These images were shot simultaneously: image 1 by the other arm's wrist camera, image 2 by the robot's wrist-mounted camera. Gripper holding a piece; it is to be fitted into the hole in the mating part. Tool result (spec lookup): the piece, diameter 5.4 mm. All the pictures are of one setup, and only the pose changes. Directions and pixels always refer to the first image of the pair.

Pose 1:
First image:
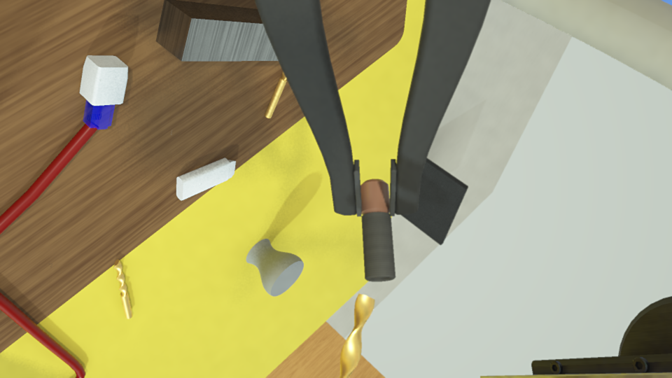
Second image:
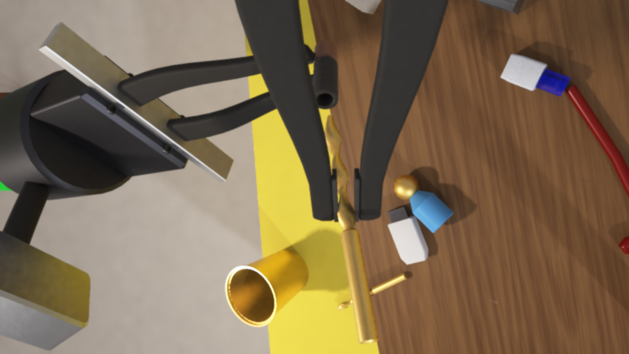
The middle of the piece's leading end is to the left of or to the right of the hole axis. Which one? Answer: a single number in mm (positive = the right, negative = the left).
-4.1
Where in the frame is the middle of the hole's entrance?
[380, 279]
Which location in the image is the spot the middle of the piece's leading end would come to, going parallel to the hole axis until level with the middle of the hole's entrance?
[365, 279]

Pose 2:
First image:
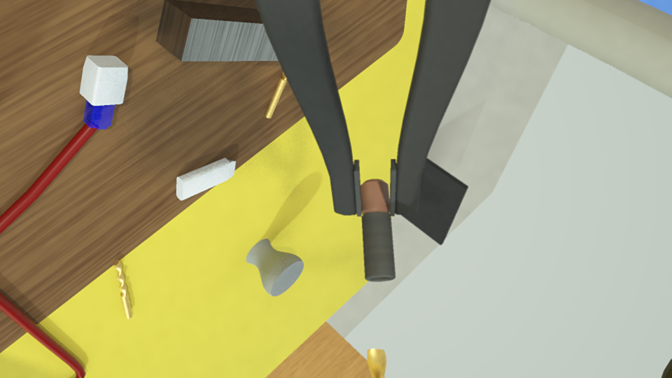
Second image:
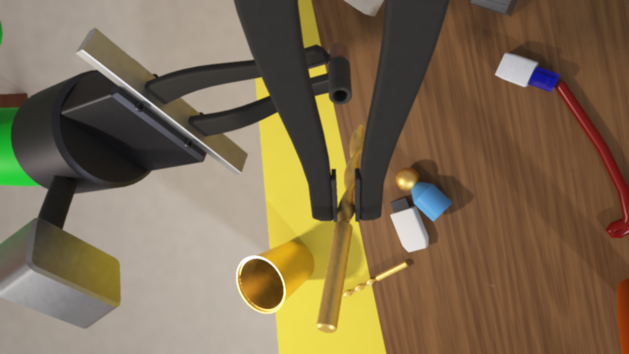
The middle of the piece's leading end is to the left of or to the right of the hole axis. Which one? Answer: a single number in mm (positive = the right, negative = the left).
-2.6
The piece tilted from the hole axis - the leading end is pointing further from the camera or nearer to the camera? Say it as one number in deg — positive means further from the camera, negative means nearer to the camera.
10
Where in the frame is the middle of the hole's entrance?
[380, 279]
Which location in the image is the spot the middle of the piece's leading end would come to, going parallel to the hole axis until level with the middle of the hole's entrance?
[371, 283]

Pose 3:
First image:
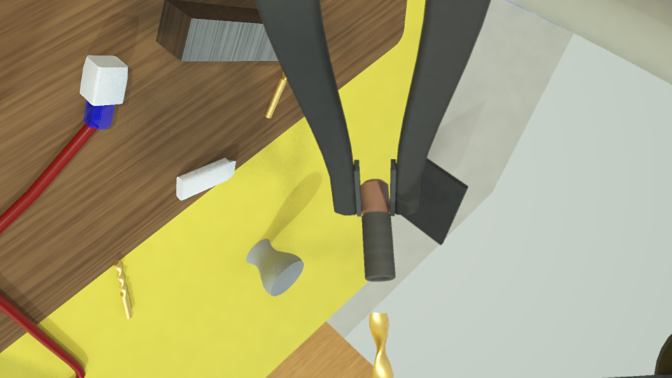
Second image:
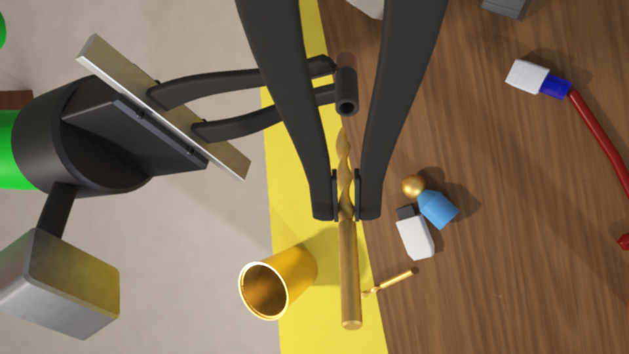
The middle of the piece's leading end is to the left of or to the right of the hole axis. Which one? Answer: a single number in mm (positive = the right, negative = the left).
-1.2
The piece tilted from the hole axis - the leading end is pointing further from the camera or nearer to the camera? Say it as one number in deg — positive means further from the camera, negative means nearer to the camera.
-2
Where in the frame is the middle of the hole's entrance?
[380, 279]
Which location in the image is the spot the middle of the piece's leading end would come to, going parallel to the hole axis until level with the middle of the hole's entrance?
[376, 277]

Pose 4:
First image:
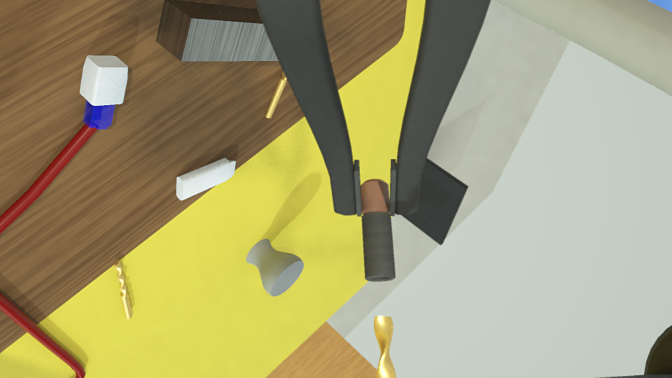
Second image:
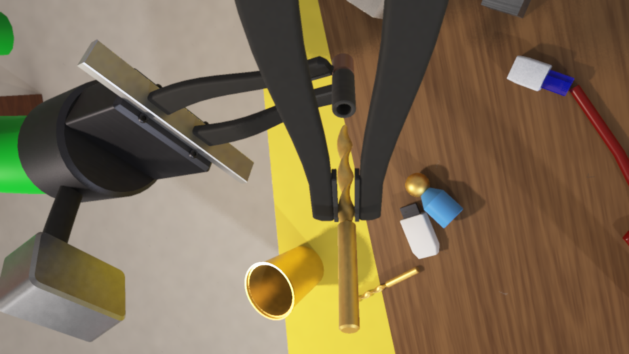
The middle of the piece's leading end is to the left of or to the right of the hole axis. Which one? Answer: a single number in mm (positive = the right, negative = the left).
0.0
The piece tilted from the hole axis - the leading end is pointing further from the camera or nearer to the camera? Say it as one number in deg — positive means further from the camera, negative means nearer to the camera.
0
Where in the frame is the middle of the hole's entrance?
[380, 279]
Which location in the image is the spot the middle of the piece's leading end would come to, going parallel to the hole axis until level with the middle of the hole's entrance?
[380, 279]

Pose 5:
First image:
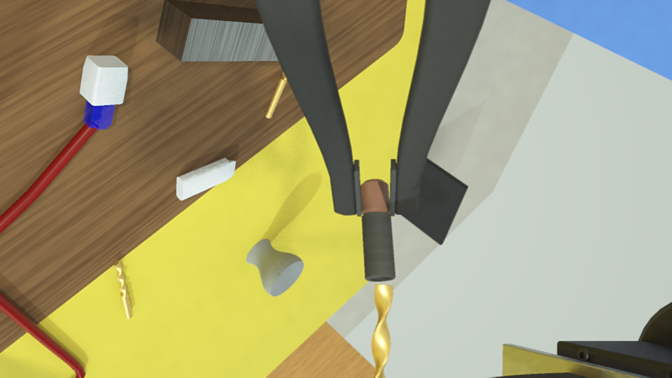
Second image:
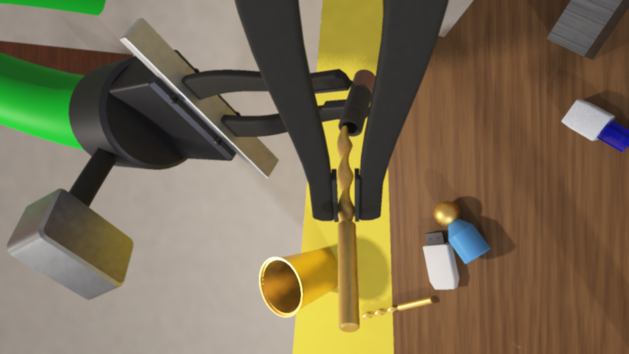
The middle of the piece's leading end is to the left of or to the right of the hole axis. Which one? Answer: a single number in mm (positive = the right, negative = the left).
1.0
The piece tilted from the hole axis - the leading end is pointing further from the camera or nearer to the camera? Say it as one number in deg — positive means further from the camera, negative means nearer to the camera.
-11
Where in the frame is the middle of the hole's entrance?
[380, 279]
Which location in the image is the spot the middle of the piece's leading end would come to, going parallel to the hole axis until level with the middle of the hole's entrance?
[383, 278]
